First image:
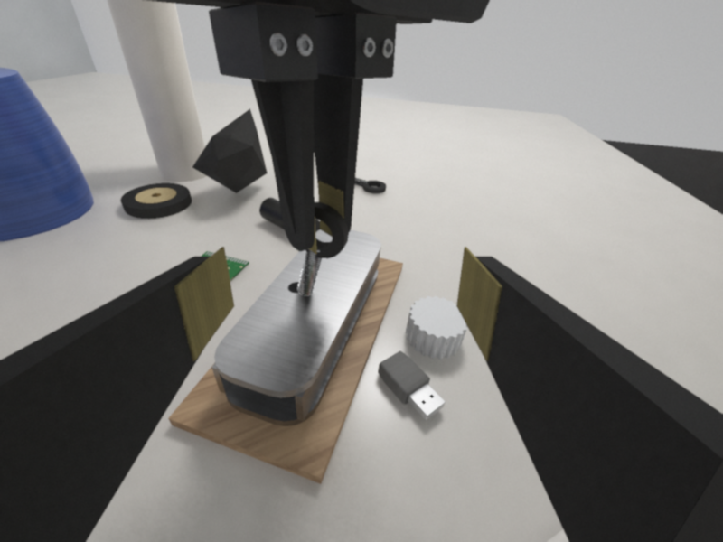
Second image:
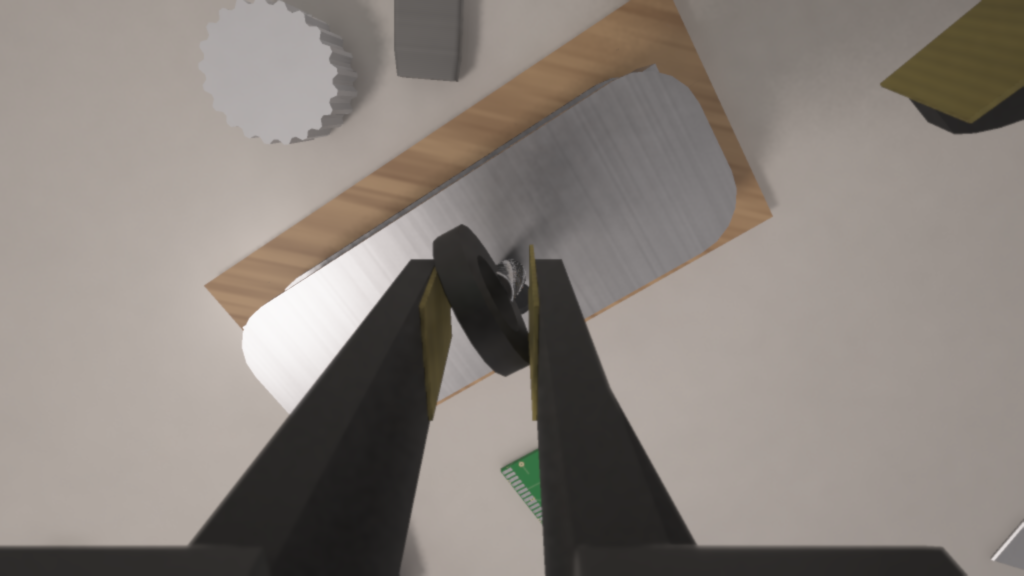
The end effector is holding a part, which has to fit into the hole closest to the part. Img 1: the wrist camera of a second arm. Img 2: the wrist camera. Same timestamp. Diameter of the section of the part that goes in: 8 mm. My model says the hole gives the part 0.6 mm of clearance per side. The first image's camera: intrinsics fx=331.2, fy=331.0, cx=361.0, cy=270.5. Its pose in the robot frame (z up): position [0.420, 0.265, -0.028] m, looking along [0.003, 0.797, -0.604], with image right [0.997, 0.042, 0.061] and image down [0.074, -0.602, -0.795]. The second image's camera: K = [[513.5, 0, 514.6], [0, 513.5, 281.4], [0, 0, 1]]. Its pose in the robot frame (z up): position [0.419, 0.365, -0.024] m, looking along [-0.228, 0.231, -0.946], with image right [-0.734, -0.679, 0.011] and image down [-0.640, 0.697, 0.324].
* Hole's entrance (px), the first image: (296, 287)
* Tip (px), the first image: (305, 290)
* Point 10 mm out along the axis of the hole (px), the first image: (295, 272)
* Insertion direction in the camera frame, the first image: [-0.06, 0.80, 0.60]
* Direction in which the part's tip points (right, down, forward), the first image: [-0.28, 0.70, 0.66]
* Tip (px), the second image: (510, 275)
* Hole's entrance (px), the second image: (515, 298)
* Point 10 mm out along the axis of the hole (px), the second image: (515, 314)
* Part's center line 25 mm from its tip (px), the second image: (496, 288)
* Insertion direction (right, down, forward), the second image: [-0.01, -0.32, 0.95]
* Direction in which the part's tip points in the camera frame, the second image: [0.09, -0.11, 0.99]
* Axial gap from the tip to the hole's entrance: 1.4 mm
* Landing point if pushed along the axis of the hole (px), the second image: (510, 274)
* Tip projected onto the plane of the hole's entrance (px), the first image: (305, 292)
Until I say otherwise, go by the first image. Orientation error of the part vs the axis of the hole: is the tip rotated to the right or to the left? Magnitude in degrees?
11.4° left
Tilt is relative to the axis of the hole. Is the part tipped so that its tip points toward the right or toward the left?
Its tip points toward the left.
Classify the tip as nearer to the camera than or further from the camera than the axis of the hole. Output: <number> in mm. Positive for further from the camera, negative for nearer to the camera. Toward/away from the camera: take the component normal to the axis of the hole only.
-4.9
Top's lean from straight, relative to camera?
8.0° toward the camera.
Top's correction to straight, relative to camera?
8.0° away from the camera.
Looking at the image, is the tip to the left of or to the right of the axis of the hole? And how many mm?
4.2 mm right
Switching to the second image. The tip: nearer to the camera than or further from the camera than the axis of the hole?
Nearer
